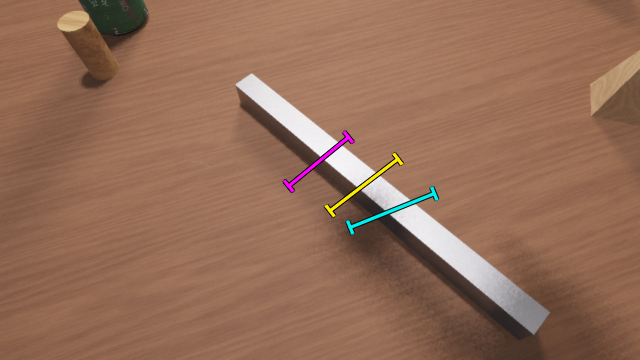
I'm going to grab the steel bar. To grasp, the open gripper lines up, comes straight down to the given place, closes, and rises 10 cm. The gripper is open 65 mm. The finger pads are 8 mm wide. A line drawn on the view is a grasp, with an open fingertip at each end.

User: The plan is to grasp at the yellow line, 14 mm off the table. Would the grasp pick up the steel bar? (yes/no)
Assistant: yes
